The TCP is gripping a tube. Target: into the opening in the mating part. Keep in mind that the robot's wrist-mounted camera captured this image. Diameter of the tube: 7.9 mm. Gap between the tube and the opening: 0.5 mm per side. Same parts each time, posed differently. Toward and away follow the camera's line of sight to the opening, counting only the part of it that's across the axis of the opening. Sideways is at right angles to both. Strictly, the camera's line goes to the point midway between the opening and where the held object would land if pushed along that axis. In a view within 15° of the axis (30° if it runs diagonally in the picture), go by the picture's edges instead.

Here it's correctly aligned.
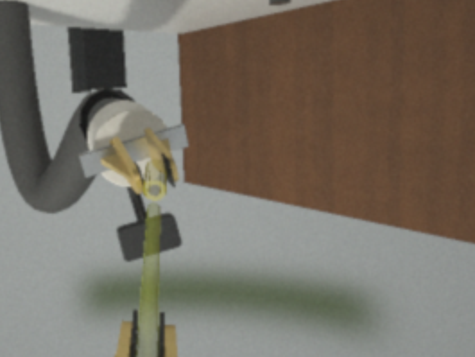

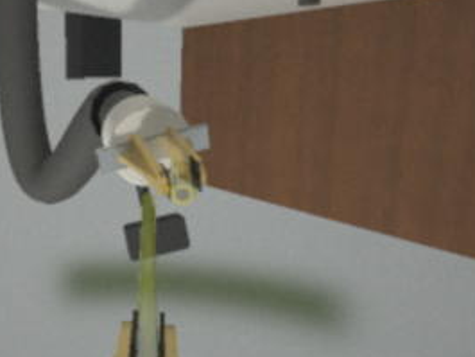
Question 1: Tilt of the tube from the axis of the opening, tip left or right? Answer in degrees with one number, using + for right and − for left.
-1
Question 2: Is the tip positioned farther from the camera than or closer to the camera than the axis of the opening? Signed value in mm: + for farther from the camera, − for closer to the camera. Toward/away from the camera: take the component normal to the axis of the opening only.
-4.0
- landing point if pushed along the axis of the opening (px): (149, 189)

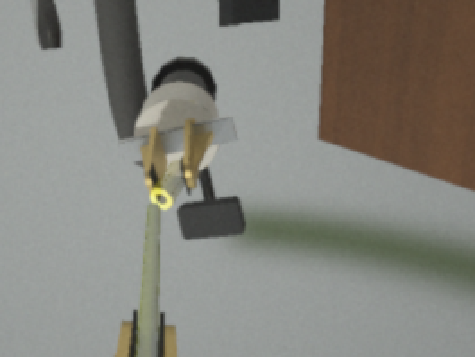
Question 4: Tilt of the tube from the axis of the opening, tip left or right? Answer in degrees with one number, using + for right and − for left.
-15
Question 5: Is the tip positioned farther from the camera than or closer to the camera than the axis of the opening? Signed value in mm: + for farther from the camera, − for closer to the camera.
-3.4
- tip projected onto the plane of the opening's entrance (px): (162, 195)

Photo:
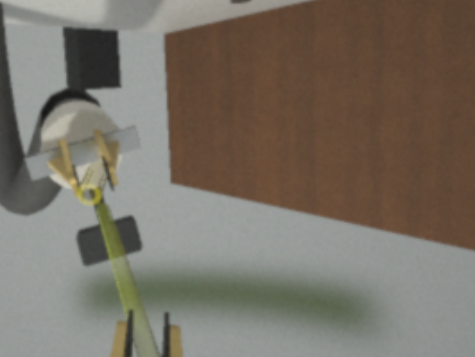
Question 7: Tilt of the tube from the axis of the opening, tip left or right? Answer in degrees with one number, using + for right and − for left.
-17
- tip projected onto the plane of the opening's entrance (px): (106, 197)

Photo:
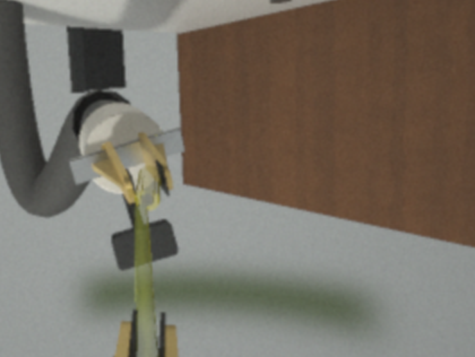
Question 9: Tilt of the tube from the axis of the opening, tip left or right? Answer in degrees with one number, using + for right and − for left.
-4
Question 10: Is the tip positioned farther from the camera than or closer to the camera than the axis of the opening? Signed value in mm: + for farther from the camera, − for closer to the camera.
+3.3
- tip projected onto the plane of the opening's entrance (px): (141, 203)
